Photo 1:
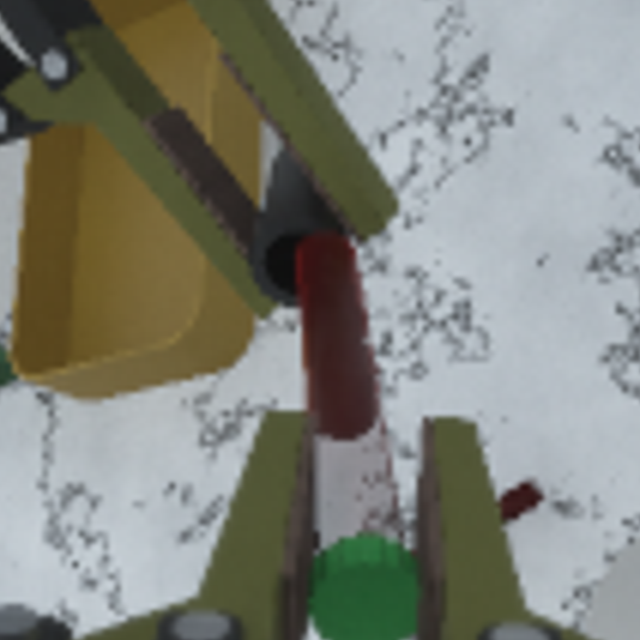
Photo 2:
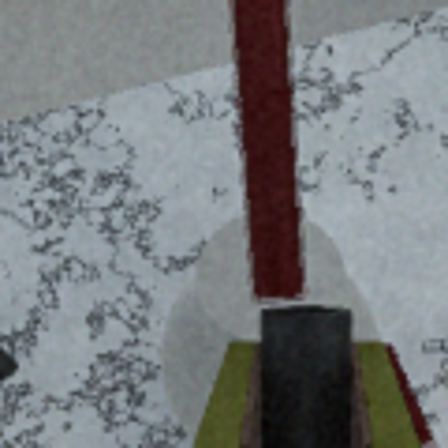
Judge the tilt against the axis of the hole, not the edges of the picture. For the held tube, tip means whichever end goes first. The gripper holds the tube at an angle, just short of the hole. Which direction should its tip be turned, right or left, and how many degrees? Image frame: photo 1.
Right, 6 degrees

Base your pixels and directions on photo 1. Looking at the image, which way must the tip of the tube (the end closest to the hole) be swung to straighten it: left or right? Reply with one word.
right

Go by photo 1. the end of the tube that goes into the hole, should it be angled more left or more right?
right

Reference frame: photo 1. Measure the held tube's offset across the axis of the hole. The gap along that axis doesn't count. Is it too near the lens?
Yes

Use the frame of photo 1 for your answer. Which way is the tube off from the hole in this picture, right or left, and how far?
Right, 4.8 mm

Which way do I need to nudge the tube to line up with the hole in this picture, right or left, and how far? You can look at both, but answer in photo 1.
Left, 4.8 mm
